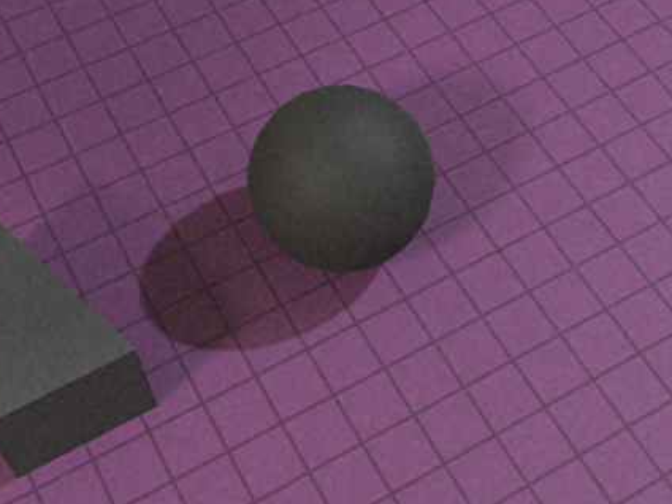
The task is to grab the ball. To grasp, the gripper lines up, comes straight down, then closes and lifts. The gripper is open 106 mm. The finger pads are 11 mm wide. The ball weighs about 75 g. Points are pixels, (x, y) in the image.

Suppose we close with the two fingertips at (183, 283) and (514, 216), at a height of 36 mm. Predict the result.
A finger catches its edge, and pushes it aside.
